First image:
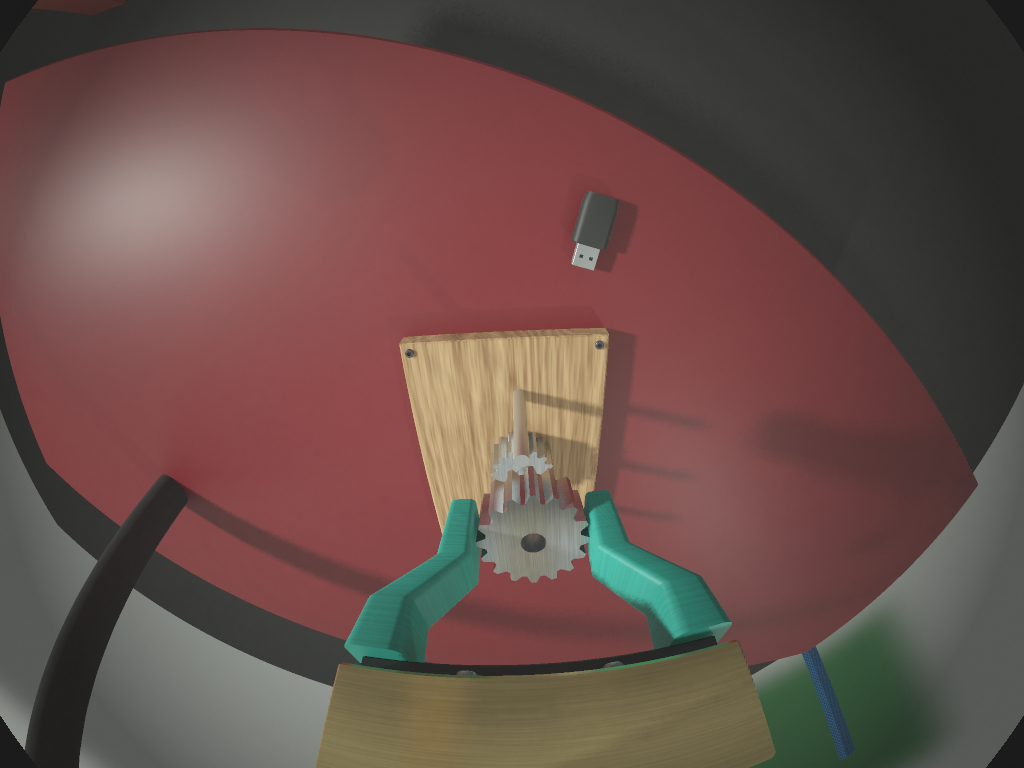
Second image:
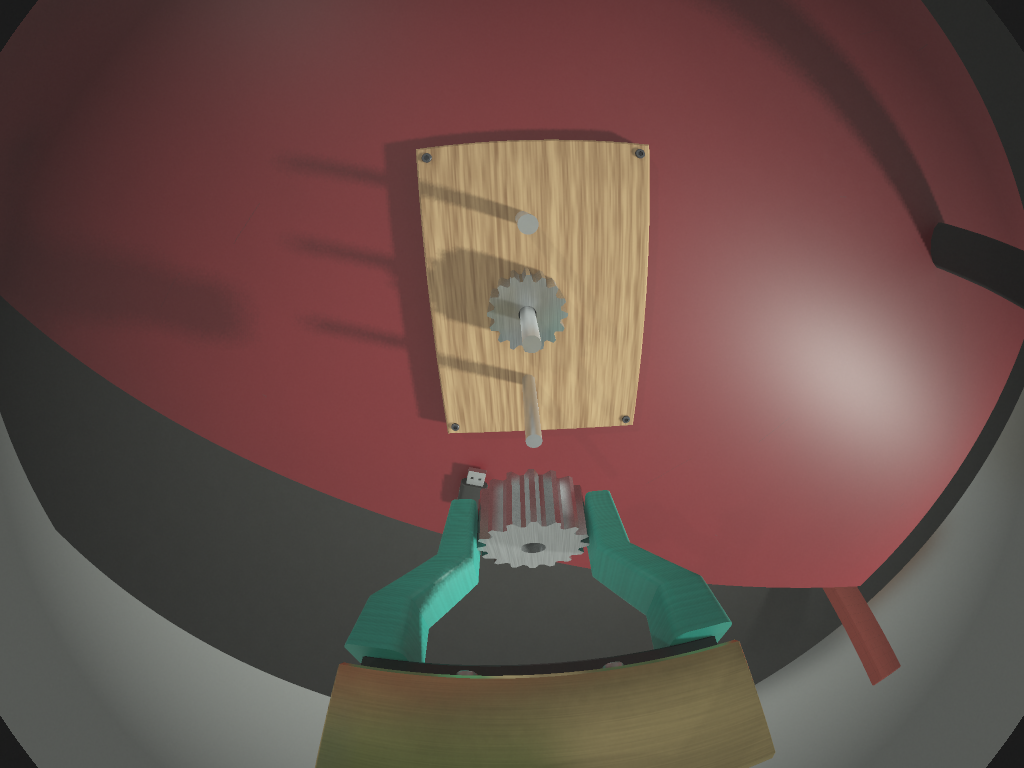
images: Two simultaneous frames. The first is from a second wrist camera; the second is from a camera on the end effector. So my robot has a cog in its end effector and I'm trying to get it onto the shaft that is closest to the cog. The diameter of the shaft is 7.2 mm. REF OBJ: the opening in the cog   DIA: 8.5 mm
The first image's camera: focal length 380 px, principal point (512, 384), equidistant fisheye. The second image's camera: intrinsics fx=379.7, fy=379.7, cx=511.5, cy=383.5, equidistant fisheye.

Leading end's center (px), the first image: (531, 510)
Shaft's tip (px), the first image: (521, 461)
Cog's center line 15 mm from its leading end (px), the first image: (532, 534)
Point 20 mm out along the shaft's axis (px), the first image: (523, 493)
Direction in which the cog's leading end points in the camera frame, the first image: [0.00, -0.26, 0.96]
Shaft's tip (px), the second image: (534, 441)
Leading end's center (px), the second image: (530, 499)
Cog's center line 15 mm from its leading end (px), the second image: (532, 535)
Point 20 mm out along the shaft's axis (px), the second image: (536, 471)
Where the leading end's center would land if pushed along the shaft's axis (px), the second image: (527, 446)
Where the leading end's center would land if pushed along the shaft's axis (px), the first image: (527, 455)
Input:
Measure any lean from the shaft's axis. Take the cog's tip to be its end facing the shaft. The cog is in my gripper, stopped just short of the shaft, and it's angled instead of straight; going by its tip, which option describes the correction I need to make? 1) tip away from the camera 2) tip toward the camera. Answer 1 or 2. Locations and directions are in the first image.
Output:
2
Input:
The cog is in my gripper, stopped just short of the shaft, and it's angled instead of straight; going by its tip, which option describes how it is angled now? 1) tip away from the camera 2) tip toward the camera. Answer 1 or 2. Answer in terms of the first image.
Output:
1
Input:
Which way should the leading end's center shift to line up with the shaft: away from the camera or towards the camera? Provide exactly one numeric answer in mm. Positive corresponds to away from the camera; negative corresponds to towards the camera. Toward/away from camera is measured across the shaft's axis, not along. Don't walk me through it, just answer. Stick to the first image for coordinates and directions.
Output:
+3
